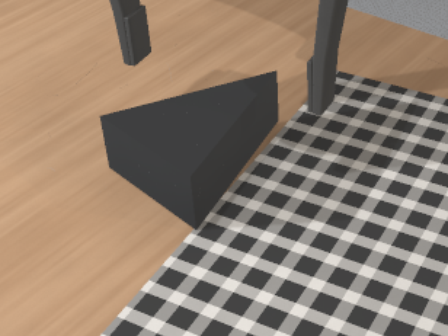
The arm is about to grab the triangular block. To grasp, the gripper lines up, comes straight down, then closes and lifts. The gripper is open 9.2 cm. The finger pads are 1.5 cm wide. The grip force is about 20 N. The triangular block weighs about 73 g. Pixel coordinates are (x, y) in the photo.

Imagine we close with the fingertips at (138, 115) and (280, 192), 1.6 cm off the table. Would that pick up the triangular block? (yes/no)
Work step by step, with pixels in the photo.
Way in: clear.
The fingers overlap it by 1.5 cm from their tips.
Width at the pads: 4.8 cm
Once gripped, the pads press on it about 20° from head-on.
Weight: about 73 g
Center of mass: (193, 144), 0.2 cm horizontally from the middle of where it's gripped
The pads can hold that.
Answer: yes
